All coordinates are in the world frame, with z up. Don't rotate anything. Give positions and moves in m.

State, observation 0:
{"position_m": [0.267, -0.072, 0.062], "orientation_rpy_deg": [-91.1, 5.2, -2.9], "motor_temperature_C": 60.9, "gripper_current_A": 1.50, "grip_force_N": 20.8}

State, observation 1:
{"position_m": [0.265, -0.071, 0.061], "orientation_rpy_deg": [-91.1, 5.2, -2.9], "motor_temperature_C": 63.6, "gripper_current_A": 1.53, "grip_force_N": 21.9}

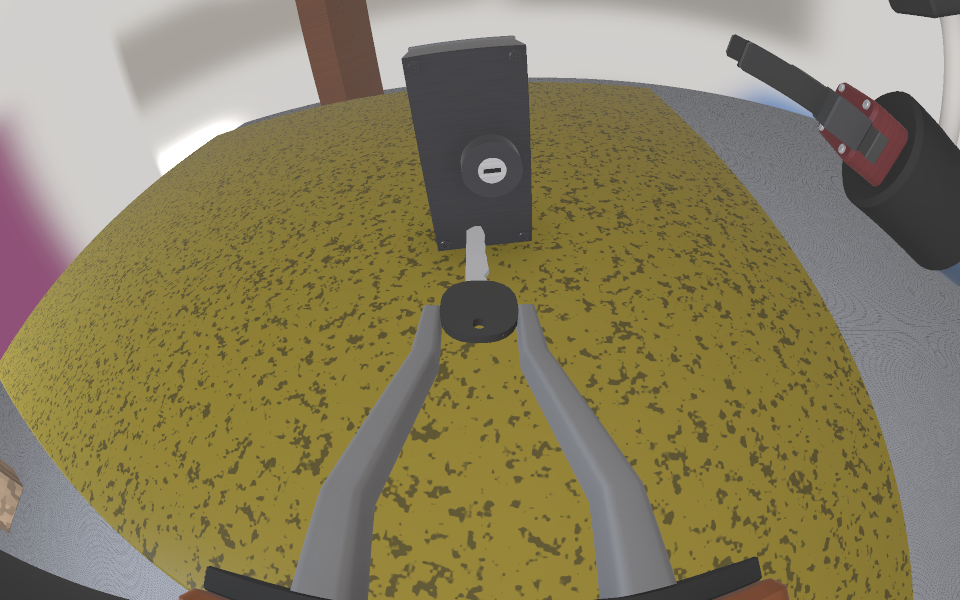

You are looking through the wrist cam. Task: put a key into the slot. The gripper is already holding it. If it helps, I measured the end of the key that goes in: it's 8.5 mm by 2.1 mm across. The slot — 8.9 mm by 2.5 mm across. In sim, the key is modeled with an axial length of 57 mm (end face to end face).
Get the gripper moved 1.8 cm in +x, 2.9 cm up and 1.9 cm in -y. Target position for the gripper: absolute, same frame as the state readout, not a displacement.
[0.283, -0.090, 0.090]
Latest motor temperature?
63.6 C
